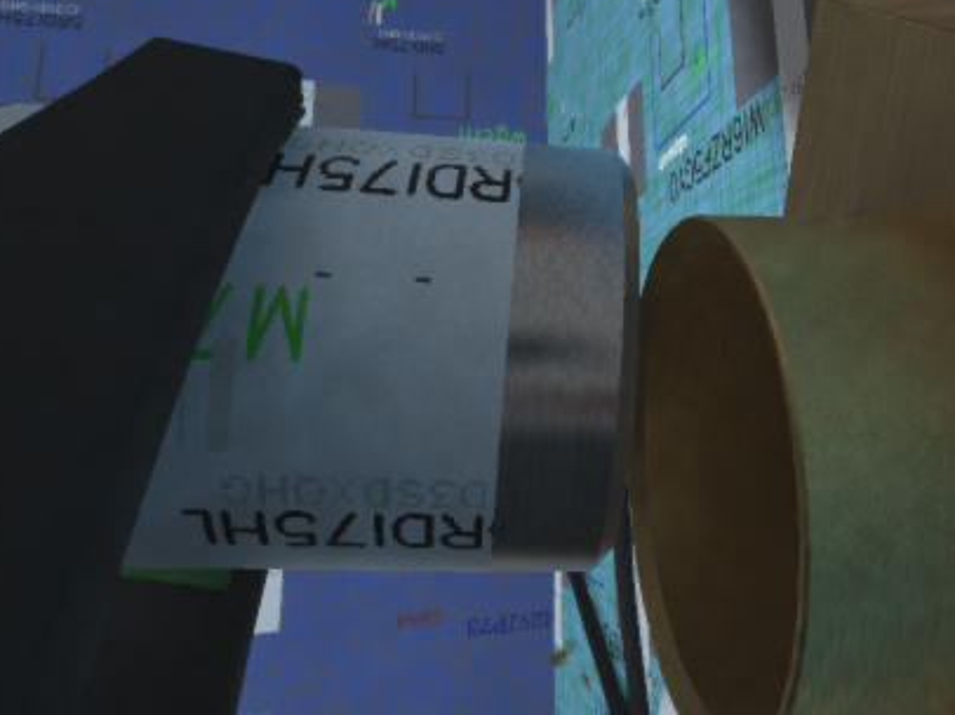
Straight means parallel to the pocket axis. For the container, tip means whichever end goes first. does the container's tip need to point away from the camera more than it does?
yes

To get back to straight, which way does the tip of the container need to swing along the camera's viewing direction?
Away from the camera

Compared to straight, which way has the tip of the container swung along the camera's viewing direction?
Toward the camera

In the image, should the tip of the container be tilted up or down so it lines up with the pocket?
up

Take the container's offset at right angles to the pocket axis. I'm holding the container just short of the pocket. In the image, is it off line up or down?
up

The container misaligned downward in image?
No

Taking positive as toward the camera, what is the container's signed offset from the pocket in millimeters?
-9.8 mm

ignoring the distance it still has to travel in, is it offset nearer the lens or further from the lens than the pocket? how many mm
further from the lens, 9.8 mm

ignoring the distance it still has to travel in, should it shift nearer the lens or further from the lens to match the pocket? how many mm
nearer the lens, 9.8 mm
